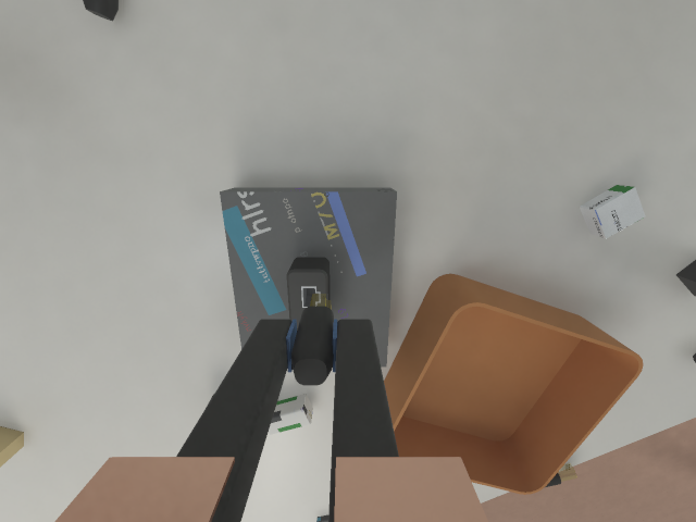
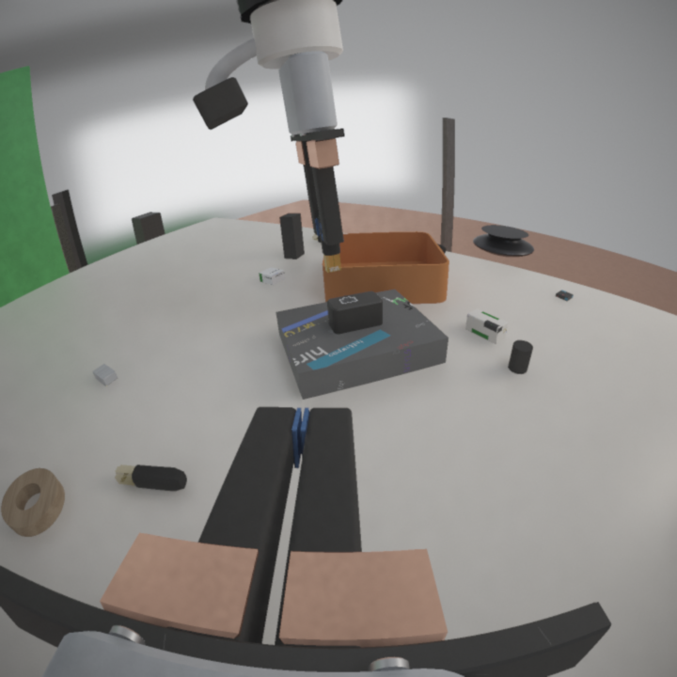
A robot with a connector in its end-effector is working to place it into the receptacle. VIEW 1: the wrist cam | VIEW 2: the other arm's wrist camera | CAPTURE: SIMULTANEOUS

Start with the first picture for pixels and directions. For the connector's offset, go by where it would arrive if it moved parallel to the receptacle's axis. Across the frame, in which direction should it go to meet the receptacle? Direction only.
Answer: left
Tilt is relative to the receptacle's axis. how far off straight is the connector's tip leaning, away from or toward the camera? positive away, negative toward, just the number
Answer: +2.2°
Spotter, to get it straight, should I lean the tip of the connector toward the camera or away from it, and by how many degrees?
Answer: Toward the camera, 2.2°
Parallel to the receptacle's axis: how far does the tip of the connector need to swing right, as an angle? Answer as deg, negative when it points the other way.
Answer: 0.6
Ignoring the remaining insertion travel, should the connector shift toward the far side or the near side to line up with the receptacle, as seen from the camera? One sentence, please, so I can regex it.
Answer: It should shift toward the far side.
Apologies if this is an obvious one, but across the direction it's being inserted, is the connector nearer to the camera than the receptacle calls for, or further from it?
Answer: nearer
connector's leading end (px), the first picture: (319, 304)
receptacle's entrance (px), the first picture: (309, 297)
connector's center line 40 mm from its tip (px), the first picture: (313, 354)
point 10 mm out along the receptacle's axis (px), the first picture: (307, 305)
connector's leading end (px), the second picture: (333, 270)
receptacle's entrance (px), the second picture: (348, 300)
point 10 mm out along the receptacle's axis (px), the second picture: (347, 289)
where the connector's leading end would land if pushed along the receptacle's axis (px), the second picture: (335, 298)
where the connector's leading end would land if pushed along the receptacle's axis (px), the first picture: (323, 283)
